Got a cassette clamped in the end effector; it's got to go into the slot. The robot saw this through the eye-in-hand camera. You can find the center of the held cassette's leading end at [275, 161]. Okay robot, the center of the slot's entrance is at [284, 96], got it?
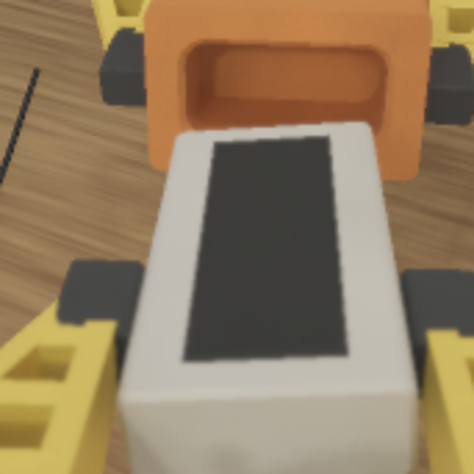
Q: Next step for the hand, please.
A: Tilt the cassette's back end 2° to the left, pivoting on its leading end. Twist it 5° clockwise, as seen from its back end. Shift the cassette 3.2 mm toward the viewer. Then push it straight in.
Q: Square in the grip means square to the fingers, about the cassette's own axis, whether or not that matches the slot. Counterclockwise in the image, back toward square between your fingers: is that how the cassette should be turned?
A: No
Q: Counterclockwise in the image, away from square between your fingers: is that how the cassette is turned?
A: Yes
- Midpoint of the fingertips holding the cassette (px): [271, 291]
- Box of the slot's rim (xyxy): [183, 44, 390, 146]
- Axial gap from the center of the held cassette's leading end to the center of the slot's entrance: 21.6 mm
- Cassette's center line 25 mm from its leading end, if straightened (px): [266, 237]
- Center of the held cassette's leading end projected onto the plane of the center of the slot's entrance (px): [280, 111]
